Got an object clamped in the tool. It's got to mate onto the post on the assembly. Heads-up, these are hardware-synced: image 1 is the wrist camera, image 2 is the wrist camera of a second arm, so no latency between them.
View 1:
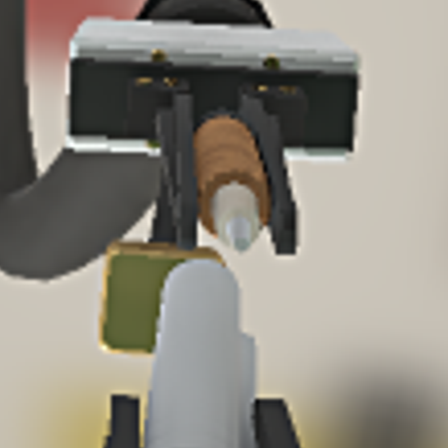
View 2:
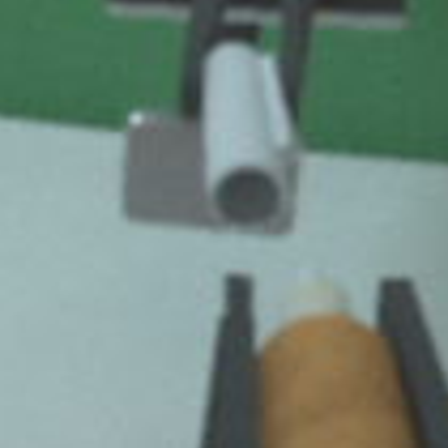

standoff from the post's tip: 25.3 mm
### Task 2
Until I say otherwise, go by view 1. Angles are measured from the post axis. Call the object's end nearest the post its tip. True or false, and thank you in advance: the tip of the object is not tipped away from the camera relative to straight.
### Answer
True
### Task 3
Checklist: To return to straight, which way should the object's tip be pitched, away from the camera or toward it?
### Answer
The tip should be pitched 5° away from the camera.
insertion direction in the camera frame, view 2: [0.02, 0.19, -0.98]
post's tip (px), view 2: (309, 273)
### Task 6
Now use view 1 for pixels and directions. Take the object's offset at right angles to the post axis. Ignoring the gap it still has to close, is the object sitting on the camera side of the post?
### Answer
Yes
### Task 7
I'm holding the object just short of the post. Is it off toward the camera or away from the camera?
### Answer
It's off toward the camera.
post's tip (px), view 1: (241, 245)
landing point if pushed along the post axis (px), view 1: (197, 241)
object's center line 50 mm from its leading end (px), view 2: (234, 74)
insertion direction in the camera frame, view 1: [0.02, -0.18, 0.98]
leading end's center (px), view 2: (247, 198)
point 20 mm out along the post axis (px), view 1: (249, 284)
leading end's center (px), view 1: (201, 293)
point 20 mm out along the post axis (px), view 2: (301, 212)
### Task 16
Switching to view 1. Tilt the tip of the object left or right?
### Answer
Left
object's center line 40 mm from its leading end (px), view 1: (191, 437)
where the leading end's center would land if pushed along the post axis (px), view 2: (249, 273)
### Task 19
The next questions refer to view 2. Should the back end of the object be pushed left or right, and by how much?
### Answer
Right, 2°
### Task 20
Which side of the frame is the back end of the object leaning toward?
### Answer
Left
